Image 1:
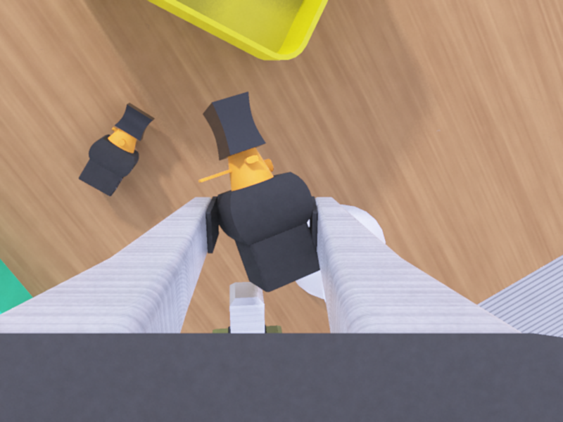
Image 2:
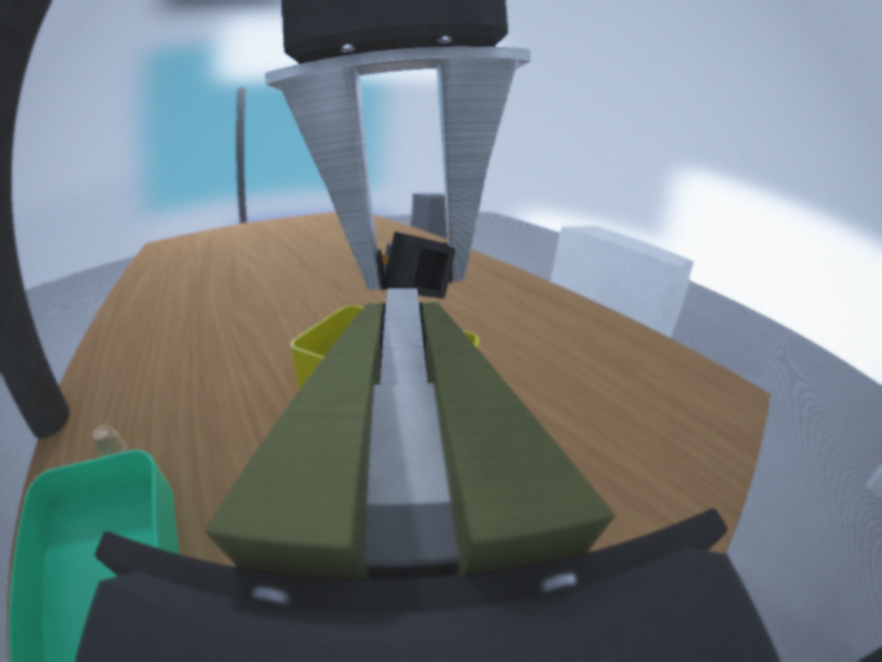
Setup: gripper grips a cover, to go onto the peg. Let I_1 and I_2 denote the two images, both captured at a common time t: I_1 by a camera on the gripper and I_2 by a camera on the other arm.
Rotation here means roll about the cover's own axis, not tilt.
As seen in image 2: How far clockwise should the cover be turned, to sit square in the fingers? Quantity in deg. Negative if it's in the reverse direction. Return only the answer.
-19

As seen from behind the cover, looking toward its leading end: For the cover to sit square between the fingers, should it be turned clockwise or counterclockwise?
clockwise

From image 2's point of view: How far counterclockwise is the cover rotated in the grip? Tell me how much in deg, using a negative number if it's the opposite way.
-19

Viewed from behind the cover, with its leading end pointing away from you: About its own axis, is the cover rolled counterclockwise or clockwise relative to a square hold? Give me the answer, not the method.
counterclockwise
